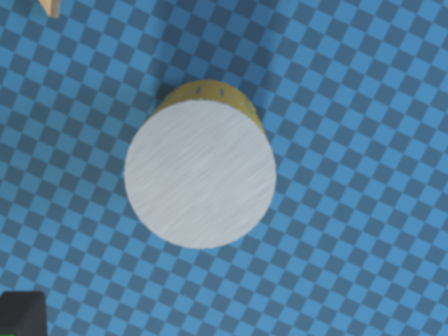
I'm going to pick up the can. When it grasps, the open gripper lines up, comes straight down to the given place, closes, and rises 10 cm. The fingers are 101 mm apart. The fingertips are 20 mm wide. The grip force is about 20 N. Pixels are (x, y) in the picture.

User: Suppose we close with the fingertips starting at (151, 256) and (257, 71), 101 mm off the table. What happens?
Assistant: It's held firmly, and lifts cleanly.
